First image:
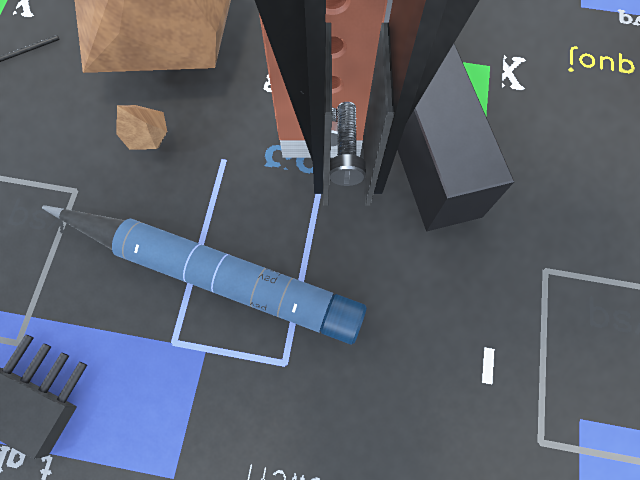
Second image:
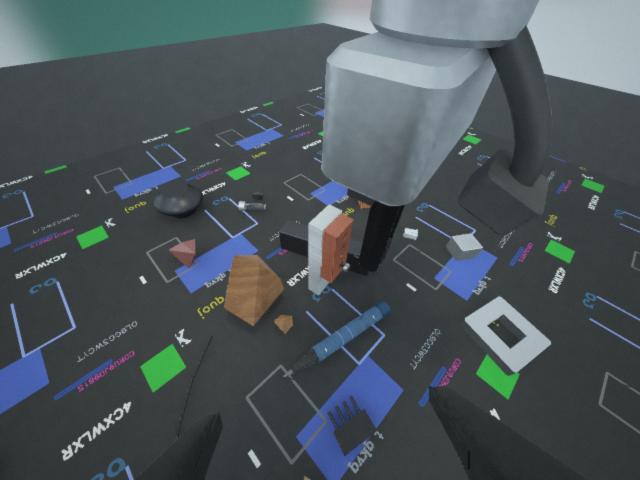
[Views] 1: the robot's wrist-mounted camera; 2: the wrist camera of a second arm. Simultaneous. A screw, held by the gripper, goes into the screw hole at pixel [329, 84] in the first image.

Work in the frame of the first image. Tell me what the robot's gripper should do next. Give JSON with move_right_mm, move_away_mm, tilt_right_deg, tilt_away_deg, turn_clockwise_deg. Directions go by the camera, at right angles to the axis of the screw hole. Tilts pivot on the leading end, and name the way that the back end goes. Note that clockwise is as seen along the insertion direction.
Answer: {"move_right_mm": -4.6, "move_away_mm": 7.2, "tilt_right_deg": 1, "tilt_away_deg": 3, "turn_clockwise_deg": 0}
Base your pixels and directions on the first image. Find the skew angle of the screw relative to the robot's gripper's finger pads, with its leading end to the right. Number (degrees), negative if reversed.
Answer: 1
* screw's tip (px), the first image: (346, 106)
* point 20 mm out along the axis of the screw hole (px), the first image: (330, 146)
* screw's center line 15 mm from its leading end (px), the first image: (346, 155)
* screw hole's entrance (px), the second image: (342, 255)
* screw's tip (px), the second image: (355, 254)
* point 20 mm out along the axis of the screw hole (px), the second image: (358, 265)
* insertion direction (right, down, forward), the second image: [-0.81, -0.45, 0.37]
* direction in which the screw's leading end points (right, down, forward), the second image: [-0.80, -0.42, 0.42]
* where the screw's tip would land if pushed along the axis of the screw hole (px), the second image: (345, 248)
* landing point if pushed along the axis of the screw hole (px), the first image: (345, 67)
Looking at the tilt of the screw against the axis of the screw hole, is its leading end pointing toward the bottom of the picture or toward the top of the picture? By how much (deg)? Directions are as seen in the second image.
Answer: 1° down
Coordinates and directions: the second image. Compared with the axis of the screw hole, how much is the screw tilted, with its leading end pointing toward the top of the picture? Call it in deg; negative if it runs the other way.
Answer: -1
